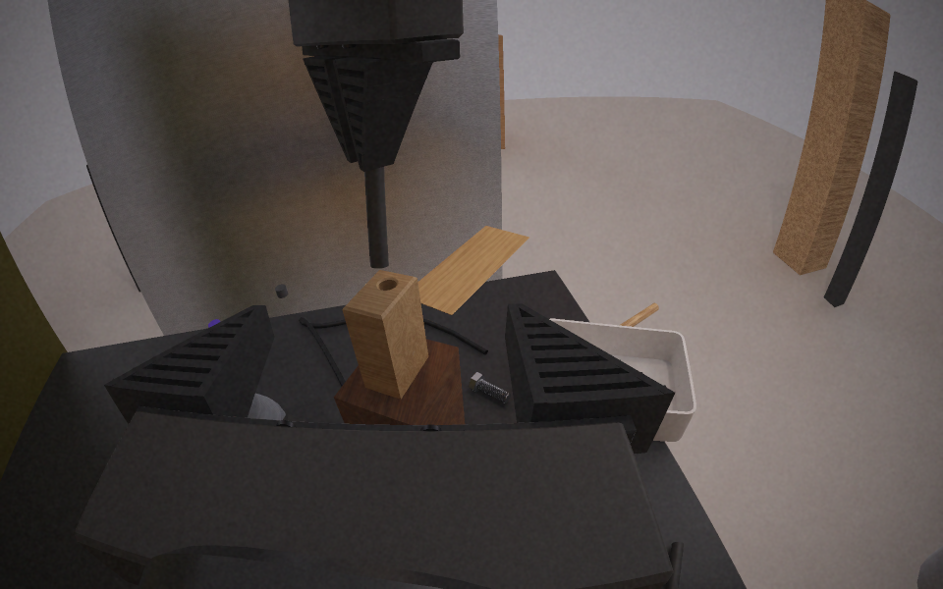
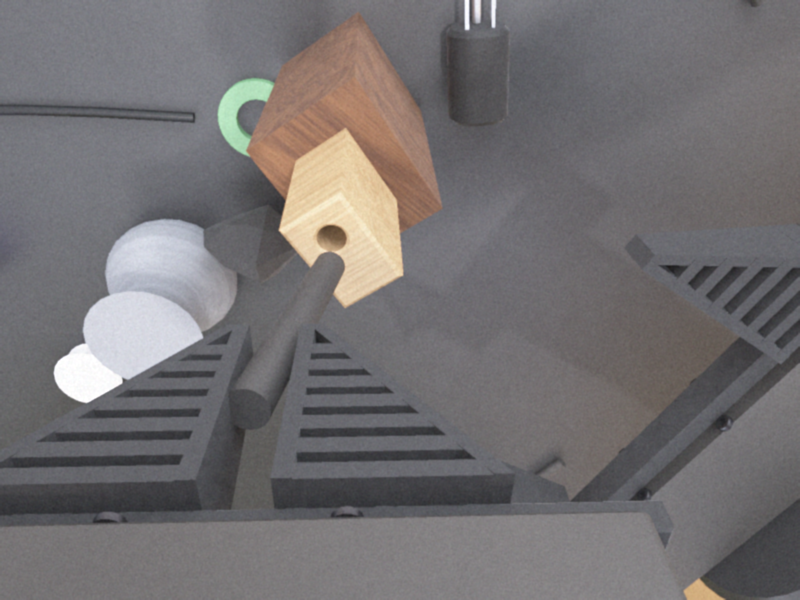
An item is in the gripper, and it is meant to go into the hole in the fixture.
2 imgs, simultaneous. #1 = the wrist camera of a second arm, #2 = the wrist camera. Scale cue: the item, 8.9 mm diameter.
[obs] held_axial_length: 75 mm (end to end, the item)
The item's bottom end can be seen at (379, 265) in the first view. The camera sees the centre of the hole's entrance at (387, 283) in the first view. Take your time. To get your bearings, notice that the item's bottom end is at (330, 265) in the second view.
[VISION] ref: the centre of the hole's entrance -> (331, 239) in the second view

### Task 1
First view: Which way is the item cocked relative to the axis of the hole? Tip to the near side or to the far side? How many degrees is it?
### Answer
12° to the near side

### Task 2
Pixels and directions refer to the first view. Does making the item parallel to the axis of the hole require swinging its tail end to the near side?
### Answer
yes

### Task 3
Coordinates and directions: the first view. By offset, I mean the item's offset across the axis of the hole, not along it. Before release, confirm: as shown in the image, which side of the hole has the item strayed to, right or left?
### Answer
Left

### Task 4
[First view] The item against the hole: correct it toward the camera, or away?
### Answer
away

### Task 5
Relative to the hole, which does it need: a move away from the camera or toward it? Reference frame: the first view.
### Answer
away
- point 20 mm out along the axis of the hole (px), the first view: (381, 249)
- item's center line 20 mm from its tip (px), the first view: (377, 224)
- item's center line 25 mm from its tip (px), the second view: (310, 300)
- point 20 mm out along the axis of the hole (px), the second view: (328, 274)
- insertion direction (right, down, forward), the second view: [-0.04, -0.56, 0.83]
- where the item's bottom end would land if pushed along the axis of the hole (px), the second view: (331, 246)
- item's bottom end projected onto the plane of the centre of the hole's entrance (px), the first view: (383, 285)
